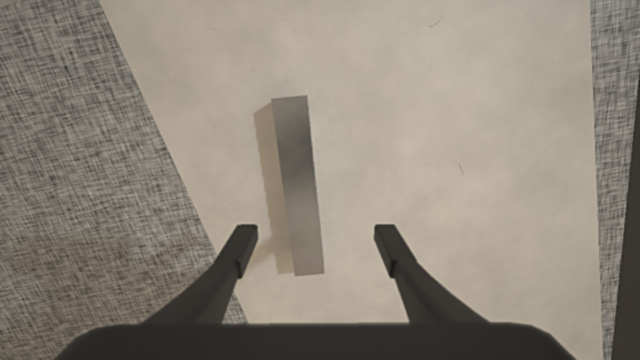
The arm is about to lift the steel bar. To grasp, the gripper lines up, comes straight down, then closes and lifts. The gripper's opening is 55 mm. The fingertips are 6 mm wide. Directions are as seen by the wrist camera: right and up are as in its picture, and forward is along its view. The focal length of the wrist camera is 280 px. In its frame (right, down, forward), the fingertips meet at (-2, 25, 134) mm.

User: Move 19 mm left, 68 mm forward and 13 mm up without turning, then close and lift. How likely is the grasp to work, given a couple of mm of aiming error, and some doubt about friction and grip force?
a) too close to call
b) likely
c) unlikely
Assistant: b

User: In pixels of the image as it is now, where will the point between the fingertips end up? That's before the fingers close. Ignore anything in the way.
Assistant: (290, 195)

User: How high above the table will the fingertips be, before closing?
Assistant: 6 mm

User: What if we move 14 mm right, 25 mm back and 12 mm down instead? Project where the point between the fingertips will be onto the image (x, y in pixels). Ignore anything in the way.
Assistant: (350, 274)

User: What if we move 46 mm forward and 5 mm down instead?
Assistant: (317, 226)

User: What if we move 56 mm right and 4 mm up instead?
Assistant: (433, 224)

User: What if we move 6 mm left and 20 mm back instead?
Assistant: (301, 241)

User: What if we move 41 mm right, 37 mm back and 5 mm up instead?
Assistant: (432, 237)

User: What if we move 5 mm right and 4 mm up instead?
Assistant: (327, 223)

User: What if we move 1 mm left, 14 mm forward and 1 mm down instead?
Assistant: (314, 228)

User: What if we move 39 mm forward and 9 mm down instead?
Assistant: (317, 235)
